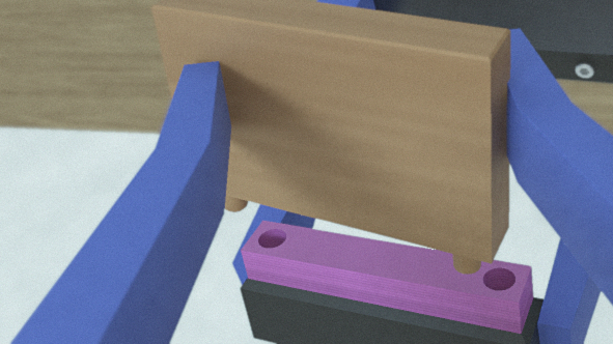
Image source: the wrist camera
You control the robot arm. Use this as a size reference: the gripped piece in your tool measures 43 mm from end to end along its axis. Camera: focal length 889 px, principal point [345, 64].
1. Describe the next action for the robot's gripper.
Tilt the gripped piece's tail end 3° left and 2° farther from the camera, pivoting on its leading end. Twist it 3° counterclockwise, as seen from its tail end. Move the gripped piece 5 mm right and 3 mm farther from the camera. Then slide it straight in.
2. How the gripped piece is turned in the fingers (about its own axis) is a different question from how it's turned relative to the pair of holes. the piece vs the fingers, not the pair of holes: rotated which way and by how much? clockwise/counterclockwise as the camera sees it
clockwise, 30°
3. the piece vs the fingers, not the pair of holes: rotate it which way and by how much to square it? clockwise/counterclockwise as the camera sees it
counterclockwise, 30°
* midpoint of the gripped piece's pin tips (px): [344, 234]
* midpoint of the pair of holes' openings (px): [379, 257]
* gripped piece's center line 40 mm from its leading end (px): [321, 35]
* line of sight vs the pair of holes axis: 49°
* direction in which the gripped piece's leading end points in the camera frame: [0.09, 0.86, 0.50]
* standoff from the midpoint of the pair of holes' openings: 9 mm
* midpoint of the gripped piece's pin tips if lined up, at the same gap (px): [372, 218]
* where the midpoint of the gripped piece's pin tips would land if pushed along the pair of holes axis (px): [352, 274]
